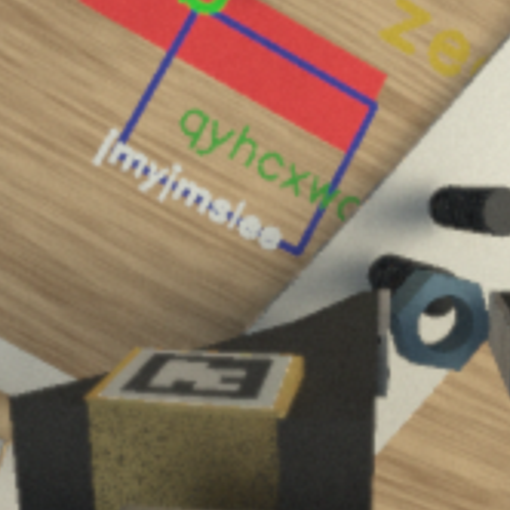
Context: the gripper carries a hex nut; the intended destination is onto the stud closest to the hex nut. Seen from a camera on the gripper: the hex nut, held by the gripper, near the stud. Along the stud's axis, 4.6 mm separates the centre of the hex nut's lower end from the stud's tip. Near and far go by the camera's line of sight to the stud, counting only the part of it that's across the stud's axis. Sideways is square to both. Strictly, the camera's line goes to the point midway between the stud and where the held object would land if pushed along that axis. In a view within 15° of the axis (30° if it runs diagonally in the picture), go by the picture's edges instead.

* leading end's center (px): (429, 315)
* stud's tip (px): (437, 292)
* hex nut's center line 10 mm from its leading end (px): (446, 323)
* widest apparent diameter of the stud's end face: 51 px
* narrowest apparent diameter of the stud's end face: 47 px
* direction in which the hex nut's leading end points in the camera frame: [-0.25, 0.08, 0.97]
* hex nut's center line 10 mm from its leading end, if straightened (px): (445, 322)
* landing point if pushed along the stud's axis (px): (422, 312)

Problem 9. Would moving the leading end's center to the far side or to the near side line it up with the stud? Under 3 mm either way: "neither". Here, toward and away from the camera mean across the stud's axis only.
neither
